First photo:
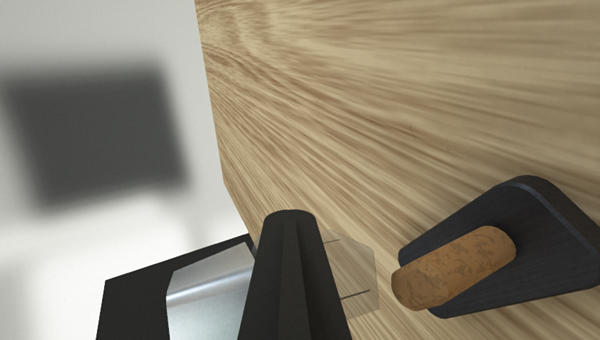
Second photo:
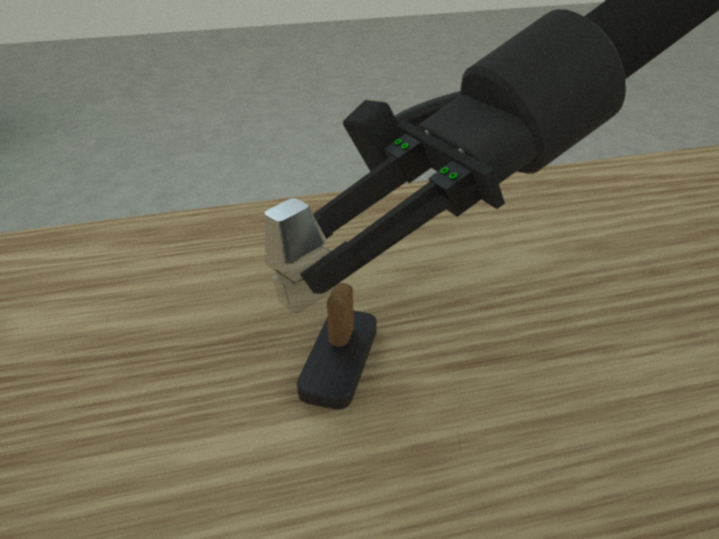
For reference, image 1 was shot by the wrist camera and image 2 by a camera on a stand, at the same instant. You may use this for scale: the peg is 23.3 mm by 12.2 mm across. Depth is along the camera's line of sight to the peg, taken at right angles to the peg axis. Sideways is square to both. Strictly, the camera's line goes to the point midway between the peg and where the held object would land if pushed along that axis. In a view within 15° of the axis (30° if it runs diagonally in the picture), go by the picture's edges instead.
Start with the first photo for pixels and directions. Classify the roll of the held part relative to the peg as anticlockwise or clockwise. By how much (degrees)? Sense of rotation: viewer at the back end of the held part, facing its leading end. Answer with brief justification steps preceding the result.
Across its leading end, its midline runs from x=348, y=236 to x=354, y=290
Matched to the peg, that would run from x=341, y=238 to x=362, y=291
So it's rolled about 35° clockwise
Answer: 35 degrees clockwise
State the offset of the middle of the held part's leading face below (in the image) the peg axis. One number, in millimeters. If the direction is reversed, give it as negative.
-13.8
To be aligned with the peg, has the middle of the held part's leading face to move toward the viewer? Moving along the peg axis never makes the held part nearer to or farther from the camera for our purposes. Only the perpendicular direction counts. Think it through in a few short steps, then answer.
The first photo: leading end at x=351, y=263, peg at x=411, y=289
The second photo: leading end at x=308, y=295, peg at x=339, y=293
Let g be the gap along the axis, d the offset away from the first photo's camera, and s the offset downward in the first photo
s ≈ -13.8 mm
In the first photo it looks 12.4 mm out along the axis: 0.82 g + 0.57 d + 0.05 s = 12.4
In the second photo it looks -0.4 mm out along the axis: 0.77 g - 0.6 d - 0.22 s = -0.4
Solving: g = 6.3 mm, d = 13.9 mm
Answer: Yes
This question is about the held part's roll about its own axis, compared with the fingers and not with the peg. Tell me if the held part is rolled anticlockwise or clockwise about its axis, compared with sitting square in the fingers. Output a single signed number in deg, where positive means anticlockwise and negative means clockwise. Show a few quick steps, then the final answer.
Across its leading end, its midline runs from x=348, y=236 to x=354, y=290
Square in the fingers, that would run from x=351, y=239 to x=350, y=286
So it's rolled about 14° anticlockwise
Answer: +14
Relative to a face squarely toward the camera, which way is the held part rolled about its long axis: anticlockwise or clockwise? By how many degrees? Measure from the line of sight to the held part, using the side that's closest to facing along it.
24 degrees clockwise
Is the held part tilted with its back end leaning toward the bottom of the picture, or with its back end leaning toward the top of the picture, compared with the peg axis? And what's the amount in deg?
8 degrees up
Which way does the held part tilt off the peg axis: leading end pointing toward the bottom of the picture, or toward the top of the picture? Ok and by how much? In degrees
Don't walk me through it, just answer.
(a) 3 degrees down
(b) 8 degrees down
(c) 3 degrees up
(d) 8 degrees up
b
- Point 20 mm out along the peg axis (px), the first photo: x=355, y=320
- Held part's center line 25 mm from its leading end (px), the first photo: x=281, y=281
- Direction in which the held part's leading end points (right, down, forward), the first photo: [0.94, -0.11, 0.32]
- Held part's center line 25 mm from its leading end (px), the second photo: x=299, y=258
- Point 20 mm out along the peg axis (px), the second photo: x=338, y=265
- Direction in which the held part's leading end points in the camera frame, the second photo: [0.15, 0.81, 0.57]
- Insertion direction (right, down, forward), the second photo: [0.01, 0.79, 0.61]
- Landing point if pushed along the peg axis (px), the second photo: x=309, y=303
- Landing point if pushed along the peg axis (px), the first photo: x=365, y=257
